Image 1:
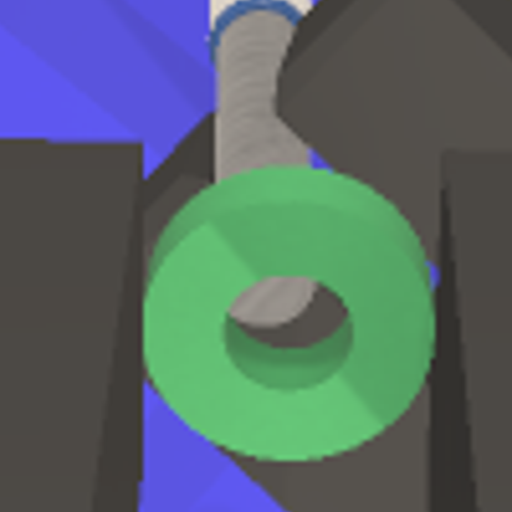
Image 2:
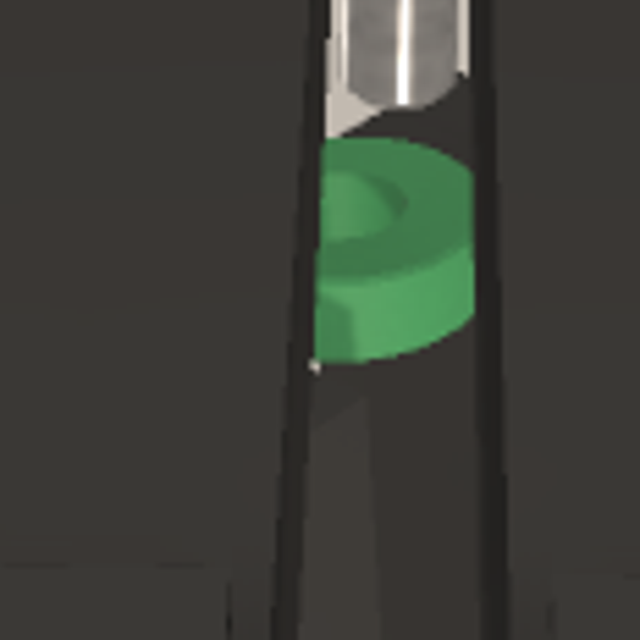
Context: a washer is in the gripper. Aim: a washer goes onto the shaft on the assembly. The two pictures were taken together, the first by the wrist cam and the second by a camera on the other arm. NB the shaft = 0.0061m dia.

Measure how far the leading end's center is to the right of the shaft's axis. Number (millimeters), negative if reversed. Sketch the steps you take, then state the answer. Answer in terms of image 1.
Leading end at (289, 293), shaft at (263, 283)
Gap along the axis ≈ 7.7 mm
Pushed straight on, it lands at (287, 240)
Its miss has a component of 24.5 px right
Scale that way ≈ 17.48 px/mm
Offset = 24.5 / 17.48 = 1.4 mm
Answer: 1.4
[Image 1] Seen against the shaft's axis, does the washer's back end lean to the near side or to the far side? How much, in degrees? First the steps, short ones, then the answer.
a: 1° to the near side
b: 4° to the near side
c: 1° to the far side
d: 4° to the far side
If it were straight, the washer would be seen about 23° from end-on
It's seen about 27° from end-on
Its back end leans 27 - 23 = 4° to the far side, so its leading end points to the near side
Answer: d
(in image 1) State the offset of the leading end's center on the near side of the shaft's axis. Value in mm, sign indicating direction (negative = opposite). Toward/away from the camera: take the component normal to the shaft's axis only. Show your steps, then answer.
Image 1: leading end at (289, 293), shaft at (263, 283)
Image 2: leading end at (342, 205), shaft at (398, 88)
Let g be the gap along the axis, d the offset away from image 1's camera, and s the offset to the right in image 1
s ≈ 1.4 mm
In image 1 it looks 0.6 mm out along the axis: 0.39 g + 0.92 d - 0.01 s = 0.6
In image 2 it looks 6.3 mm out along the axis: 0.87 g + 0.35 d + 0.36 s = 6.3
Solving: g = 7.7 mm, d = -2.6 mm
Answer: 2.6
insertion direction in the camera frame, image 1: [-0.01, -0.41, 0.91]
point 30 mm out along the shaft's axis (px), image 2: (388, 555)
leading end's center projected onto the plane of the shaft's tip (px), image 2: (344, 79)
